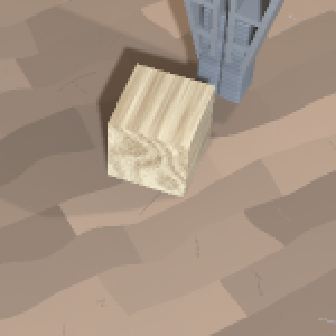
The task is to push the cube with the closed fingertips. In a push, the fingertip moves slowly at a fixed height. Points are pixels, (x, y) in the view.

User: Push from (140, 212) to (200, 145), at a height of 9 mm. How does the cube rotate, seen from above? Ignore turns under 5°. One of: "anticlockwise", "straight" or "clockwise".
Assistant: anticlockwise
